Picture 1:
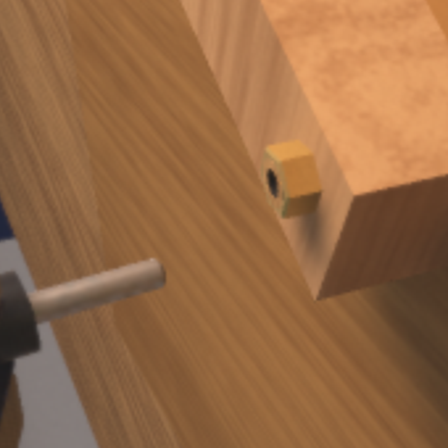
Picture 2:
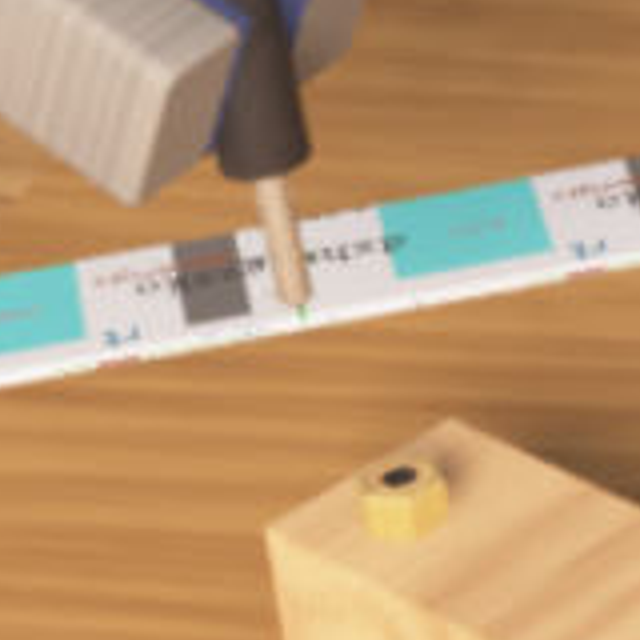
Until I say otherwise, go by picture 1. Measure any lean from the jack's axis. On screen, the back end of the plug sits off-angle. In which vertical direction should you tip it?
Up
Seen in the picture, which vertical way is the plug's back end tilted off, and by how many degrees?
Down, 2°
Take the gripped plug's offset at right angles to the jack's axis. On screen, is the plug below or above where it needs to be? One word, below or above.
below
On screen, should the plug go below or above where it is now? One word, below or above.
above
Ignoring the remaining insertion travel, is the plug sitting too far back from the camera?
No.
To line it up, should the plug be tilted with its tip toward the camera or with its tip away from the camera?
Tilt it 3° with its tip toward the camera.
